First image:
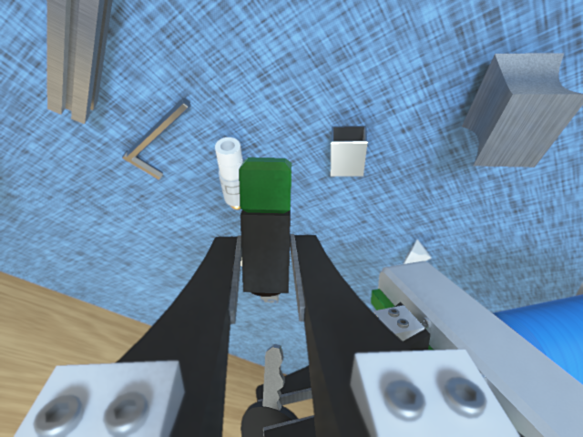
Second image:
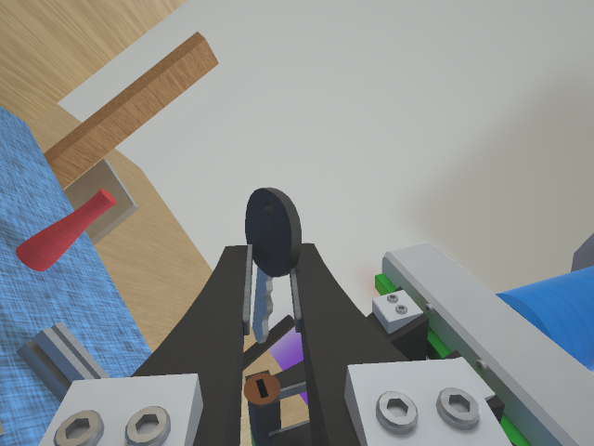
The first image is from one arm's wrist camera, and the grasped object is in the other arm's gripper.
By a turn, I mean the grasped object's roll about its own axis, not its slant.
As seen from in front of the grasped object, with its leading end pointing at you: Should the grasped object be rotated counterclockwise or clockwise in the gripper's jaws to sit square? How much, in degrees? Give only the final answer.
31° counterclockwise

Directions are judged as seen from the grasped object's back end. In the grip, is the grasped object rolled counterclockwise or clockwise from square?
Counterclockwise

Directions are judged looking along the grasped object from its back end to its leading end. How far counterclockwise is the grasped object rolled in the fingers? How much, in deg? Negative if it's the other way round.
31

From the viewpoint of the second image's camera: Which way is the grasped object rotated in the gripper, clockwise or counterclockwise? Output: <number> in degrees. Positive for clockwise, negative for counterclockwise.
-31
